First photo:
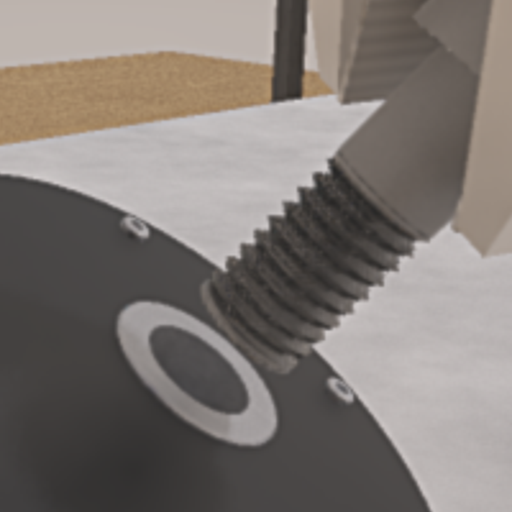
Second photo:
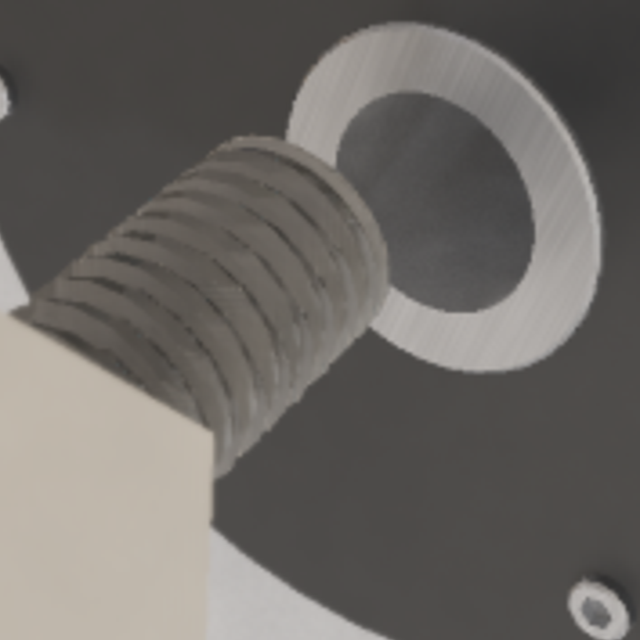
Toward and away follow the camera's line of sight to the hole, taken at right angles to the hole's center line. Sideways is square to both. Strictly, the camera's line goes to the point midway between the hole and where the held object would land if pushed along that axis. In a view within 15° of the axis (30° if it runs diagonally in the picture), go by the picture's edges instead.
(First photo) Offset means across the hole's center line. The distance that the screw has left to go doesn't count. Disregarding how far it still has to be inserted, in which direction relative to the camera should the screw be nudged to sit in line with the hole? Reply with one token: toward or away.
away

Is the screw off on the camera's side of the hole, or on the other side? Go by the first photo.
the camera's side

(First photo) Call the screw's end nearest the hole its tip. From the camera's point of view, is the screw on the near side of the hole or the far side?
The near side.

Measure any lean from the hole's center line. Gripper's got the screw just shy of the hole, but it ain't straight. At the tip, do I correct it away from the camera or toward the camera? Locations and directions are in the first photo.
Away

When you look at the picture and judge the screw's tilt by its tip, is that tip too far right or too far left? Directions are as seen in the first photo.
The tip is too far left.
